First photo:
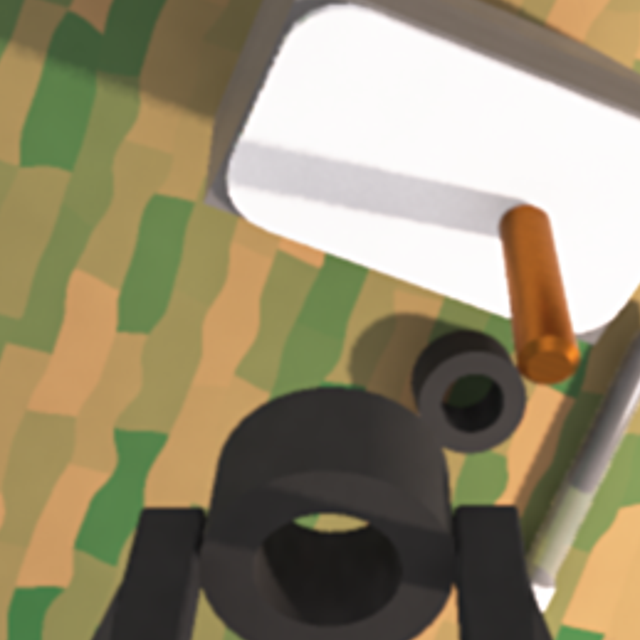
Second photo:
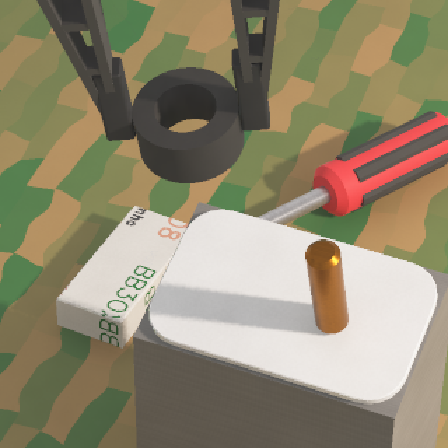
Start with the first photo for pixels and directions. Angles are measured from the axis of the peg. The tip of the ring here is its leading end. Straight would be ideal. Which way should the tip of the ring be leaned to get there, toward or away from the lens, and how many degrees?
Toward the lens, 4.5°

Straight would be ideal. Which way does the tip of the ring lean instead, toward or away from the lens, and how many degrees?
Away from the lens, 4.5°

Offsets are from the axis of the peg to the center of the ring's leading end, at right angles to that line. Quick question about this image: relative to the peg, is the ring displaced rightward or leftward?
It's displaced leftward.

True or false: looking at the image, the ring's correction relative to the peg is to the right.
True

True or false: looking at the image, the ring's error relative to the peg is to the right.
False

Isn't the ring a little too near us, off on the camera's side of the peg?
Yes

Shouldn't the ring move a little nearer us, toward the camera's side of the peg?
No
